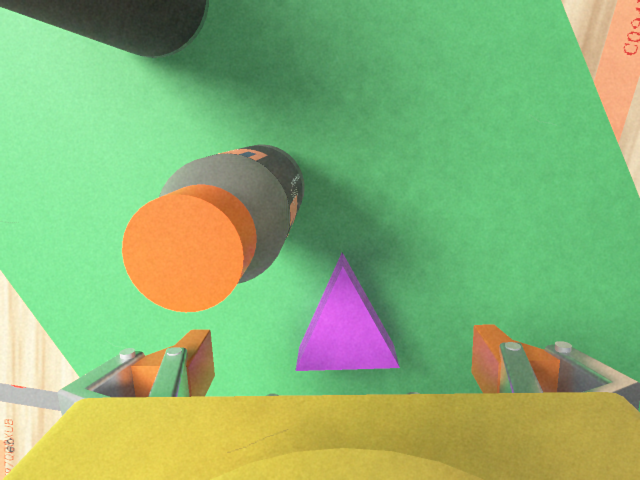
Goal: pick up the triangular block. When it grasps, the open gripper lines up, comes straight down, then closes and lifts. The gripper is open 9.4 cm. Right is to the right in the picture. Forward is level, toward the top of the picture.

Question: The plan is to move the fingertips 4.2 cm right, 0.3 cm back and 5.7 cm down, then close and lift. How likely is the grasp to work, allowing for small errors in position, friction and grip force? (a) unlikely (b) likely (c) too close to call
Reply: a

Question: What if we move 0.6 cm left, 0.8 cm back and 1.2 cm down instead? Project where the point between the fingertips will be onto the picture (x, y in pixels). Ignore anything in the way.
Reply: (325, 356)

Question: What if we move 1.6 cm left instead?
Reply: (297, 350)

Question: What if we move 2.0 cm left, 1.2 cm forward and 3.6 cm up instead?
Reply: (270, 370)

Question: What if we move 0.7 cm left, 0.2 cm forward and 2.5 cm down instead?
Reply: (323, 317)

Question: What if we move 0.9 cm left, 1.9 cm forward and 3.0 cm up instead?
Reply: (311, 341)

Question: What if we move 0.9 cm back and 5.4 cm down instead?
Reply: (339, 316)

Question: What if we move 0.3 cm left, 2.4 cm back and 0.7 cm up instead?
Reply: (333, 420)
